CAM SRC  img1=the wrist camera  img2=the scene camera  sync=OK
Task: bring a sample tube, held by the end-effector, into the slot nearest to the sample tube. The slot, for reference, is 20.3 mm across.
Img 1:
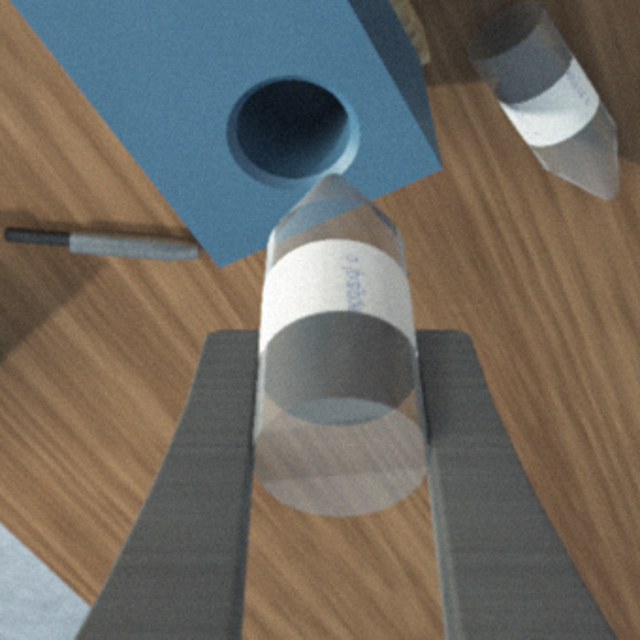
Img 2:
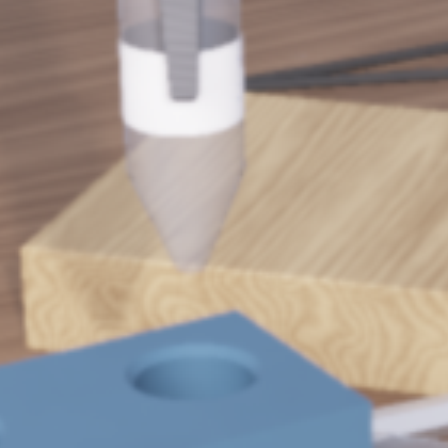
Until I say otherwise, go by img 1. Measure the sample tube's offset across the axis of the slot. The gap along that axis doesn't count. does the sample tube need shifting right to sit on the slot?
no
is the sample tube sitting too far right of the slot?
yes
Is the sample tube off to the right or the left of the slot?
It's off to the right.
